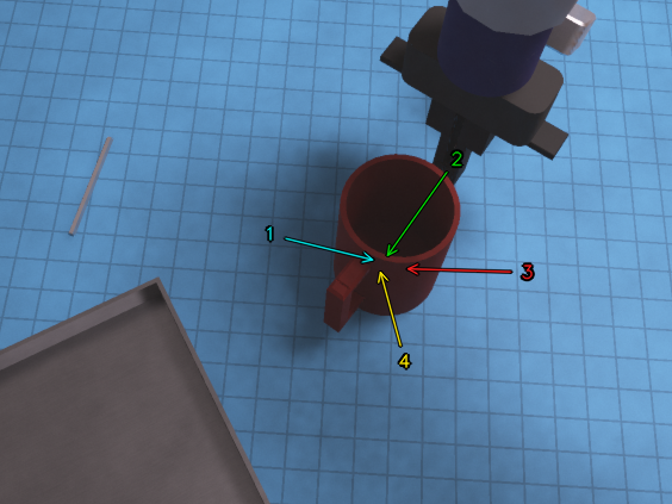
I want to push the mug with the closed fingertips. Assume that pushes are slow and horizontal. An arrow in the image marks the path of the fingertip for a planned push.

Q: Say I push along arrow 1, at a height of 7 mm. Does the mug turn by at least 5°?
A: Yes
